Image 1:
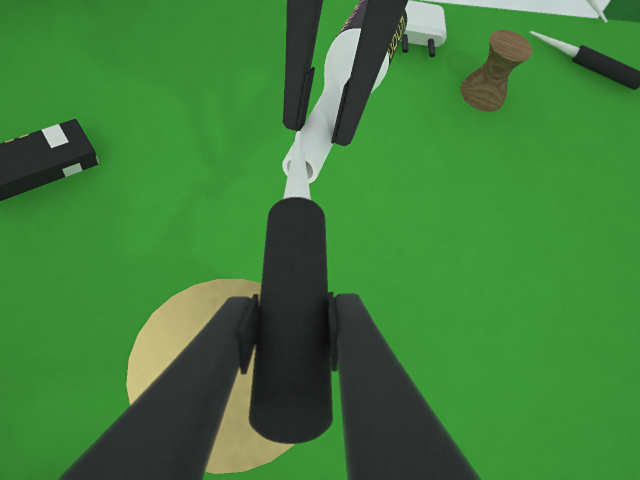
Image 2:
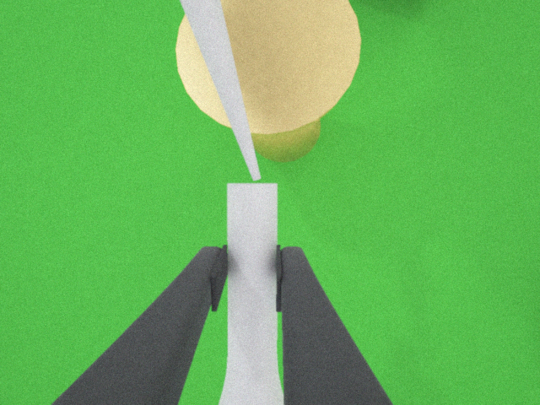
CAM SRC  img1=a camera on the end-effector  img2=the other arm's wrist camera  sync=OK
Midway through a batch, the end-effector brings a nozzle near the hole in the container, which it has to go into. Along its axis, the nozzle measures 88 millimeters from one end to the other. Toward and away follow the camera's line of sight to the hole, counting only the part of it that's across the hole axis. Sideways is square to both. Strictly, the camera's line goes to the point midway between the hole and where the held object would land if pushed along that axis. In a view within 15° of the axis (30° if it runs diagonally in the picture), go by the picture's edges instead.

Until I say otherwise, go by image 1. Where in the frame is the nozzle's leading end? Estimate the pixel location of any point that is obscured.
x=298, y=133
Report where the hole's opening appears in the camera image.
x=299, y=169
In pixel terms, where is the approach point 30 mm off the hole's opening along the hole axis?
x=262, y=239
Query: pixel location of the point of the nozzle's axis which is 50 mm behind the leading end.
x=295, y=255
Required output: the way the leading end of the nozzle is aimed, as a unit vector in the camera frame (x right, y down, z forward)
[-0.03, -0.65, 0.76]
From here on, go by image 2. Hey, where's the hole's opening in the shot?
x=252, y=183
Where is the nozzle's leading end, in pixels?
x=257, y=179
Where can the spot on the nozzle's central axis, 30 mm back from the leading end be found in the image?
x=207, y=21
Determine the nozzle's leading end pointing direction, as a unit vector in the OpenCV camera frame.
[0.29, 0.94, 0.17]
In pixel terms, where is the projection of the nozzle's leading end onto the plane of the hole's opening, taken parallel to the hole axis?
x=257, y=183
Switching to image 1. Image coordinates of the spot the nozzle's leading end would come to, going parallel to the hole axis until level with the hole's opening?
x=299, y=131
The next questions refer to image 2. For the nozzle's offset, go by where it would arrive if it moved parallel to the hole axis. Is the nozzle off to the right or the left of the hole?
It's off to the right.
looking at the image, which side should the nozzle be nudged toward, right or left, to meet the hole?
left
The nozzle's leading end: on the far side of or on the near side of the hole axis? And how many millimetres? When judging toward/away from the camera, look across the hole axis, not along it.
near side, 13 mm
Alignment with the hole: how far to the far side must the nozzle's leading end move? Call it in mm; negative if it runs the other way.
+13
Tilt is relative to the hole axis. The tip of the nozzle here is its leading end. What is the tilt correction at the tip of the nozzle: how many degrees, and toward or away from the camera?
7.2° toward the camera
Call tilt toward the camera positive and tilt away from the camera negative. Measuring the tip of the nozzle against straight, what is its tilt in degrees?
-7.2°
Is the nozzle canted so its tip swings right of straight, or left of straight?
Right
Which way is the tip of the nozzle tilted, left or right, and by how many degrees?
Right, 17.5 degrees
